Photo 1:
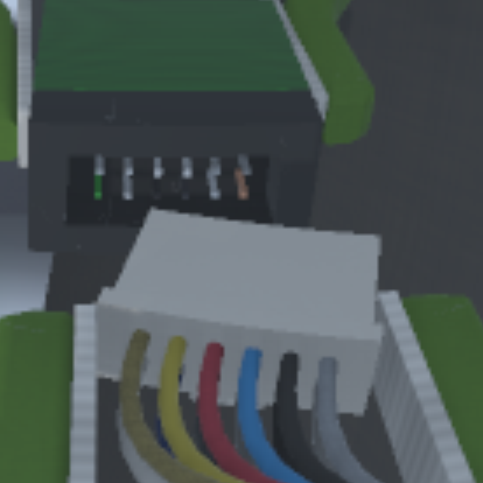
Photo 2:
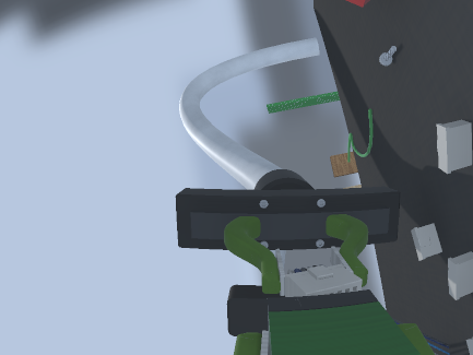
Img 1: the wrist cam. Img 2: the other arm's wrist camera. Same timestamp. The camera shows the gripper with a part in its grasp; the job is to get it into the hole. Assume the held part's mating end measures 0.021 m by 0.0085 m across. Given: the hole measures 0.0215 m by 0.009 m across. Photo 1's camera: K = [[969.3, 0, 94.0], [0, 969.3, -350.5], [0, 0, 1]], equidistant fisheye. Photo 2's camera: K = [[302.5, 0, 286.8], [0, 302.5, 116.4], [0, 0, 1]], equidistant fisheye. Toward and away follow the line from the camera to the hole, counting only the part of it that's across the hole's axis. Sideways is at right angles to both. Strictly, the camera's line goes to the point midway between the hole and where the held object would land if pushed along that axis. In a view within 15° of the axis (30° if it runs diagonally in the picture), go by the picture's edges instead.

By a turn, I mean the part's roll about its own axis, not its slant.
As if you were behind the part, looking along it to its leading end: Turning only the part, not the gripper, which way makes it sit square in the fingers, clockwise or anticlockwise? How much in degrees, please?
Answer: 0 degrees
